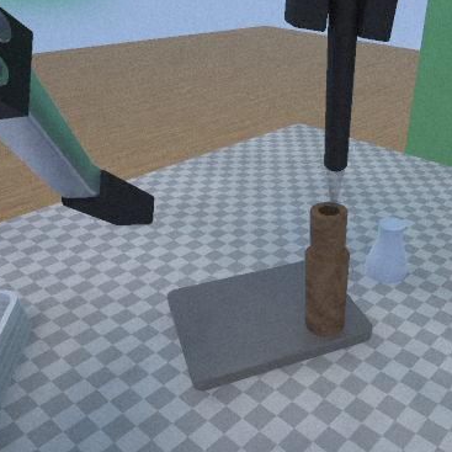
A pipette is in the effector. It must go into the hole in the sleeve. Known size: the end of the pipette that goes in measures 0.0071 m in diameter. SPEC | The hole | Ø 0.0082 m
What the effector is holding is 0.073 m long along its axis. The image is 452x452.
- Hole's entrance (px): [328, 210]
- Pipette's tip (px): [333, 209]
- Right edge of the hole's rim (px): [339, 211]
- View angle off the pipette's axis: 53°
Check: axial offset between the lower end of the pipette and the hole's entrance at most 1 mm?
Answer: Yes
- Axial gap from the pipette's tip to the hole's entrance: 0.3 mm
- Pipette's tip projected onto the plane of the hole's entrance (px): [333, 210]
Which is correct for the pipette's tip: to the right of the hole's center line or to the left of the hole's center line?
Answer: Right
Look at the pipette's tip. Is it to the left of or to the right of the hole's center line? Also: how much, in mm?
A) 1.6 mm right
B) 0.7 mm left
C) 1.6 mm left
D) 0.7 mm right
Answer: A
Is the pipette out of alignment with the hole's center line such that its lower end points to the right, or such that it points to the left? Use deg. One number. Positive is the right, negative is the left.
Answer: 0
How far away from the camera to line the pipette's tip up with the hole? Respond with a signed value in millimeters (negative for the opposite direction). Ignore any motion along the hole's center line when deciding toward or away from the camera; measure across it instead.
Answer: -0.5
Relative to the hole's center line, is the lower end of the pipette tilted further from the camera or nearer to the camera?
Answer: Further
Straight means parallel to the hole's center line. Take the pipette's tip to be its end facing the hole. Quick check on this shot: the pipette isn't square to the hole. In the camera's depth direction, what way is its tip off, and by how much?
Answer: Away from the camera, 11°
